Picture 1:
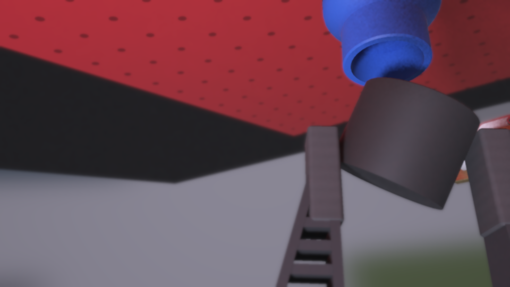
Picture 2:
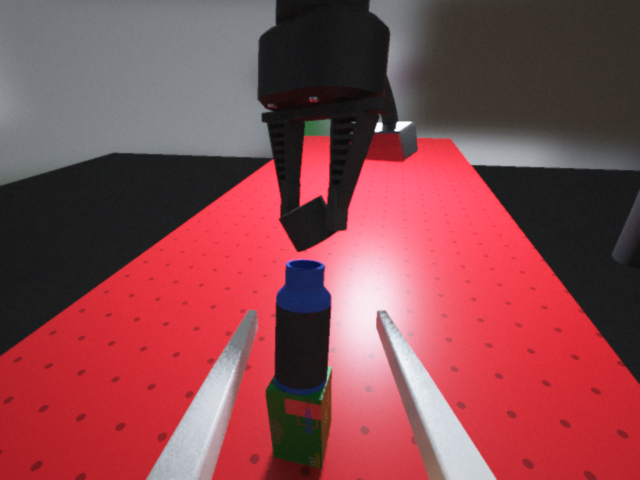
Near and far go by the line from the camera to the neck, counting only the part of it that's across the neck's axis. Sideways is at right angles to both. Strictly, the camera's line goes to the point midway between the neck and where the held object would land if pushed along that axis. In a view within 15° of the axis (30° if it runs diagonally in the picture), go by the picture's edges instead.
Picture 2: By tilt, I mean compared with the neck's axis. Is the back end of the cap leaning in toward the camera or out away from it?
away

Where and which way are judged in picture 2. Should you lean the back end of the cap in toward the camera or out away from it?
toward

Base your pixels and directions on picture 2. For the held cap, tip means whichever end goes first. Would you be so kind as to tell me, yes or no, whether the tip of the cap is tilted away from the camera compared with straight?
No

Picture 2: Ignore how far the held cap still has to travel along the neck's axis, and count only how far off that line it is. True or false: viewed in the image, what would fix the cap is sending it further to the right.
False

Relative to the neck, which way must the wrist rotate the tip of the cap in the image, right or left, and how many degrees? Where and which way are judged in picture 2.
Left, 32 degrees

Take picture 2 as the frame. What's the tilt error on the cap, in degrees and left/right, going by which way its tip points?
32° right

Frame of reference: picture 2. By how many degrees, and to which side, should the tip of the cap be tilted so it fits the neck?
32° to the left

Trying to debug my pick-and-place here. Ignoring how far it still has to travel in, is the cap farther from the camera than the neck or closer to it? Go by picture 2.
Closer
